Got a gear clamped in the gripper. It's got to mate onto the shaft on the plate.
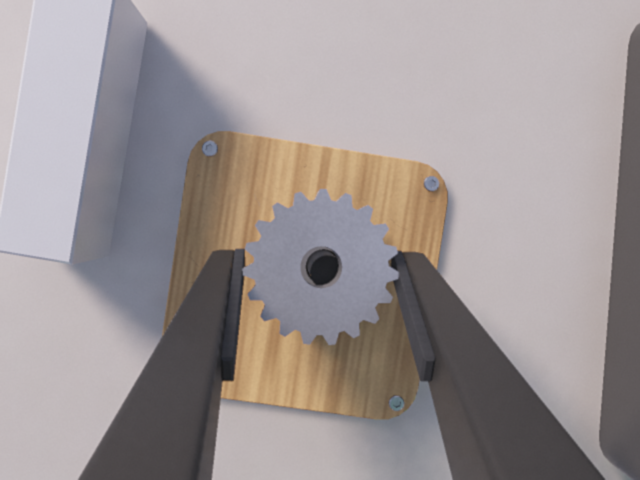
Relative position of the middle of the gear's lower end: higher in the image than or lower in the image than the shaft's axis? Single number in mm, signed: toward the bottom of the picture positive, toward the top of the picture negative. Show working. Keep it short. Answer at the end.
Leading end at x=319, y=265, shaft at x=327, y=272
Gap along the axis ≈ 0.8 mm
Pushed straight on, it lands at x=318, y=265
Its miss has a component of 7.0 px toward the top of the picture
Scale that way ≈ 4.33 px/mm
Offset = 7.0 / 4.33 = 1.6 mm
Final answer: -1.6
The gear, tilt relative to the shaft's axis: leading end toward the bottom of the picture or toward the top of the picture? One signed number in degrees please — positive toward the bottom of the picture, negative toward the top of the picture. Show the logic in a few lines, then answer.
Leading end at x=319, y=265
10 mm back along its center line: x=321, y=267
If it were straight, that would be at x=321, y=269
The difference has a component of 1.8 px toward the top of the picture
At about 4.67 px/mm, that's 1.8 / 4.67 = 0.4 mm
Its tail end leans asin(0.4 / 10) = 2° that way, so its leading end points toward the bottom of the picture
Final answer: +2
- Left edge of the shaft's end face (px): x=310, y=272
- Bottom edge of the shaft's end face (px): x=327, y=289
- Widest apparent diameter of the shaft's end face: 34 px
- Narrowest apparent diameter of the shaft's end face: 34 px
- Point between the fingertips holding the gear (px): x=318, y=259
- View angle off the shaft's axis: 6°
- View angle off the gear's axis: 4°
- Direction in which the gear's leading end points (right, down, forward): [-0.06, 0.00, 1.00]
